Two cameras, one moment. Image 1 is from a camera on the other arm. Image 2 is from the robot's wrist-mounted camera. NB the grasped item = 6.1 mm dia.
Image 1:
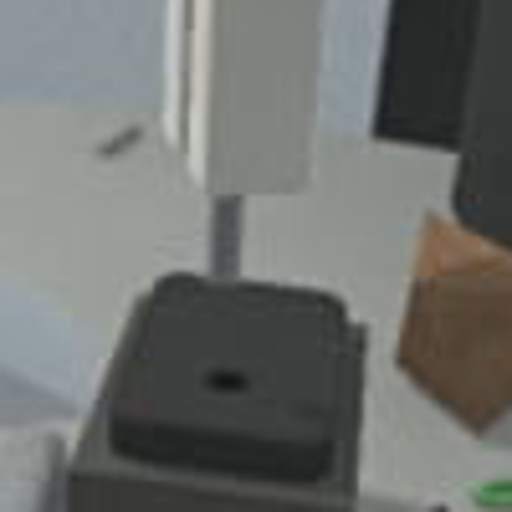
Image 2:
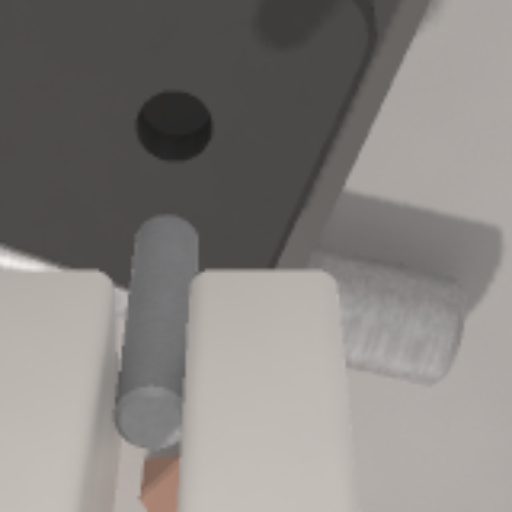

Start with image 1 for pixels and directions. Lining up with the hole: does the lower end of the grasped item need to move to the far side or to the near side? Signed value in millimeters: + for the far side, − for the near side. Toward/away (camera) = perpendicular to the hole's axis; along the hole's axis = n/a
1.0

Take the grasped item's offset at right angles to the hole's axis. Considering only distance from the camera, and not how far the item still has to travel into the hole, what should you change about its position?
Move it farther from the camera

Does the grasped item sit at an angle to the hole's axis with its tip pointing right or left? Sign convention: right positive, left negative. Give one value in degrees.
2
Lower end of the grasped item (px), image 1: (222, 280)
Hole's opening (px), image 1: (227, 381)
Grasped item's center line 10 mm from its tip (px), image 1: (225, 230)
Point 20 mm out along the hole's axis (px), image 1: (236, 287)
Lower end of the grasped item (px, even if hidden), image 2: (167, 240)
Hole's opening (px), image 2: (174, 126)
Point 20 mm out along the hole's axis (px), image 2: (165, 207)
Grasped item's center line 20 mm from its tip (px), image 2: (157, 352)
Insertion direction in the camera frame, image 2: [0.00, -0.45, 0.89]
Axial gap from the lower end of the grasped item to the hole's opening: 21.5 mm
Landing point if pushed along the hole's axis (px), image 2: (176, 150)
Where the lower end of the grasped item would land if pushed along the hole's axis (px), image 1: (213, 382)
